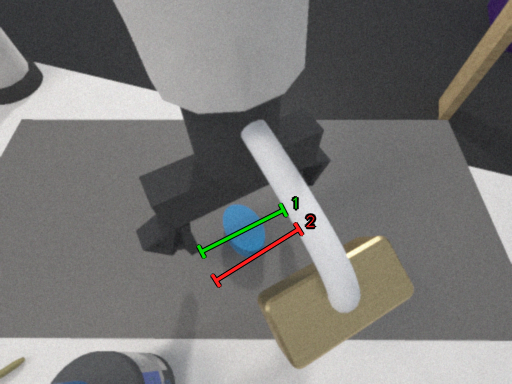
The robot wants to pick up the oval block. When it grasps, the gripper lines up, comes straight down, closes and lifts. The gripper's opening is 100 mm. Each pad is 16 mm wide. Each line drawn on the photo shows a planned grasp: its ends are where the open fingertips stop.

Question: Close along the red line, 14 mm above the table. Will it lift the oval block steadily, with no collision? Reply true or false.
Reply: false

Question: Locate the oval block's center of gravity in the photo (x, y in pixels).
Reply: (244, 230)
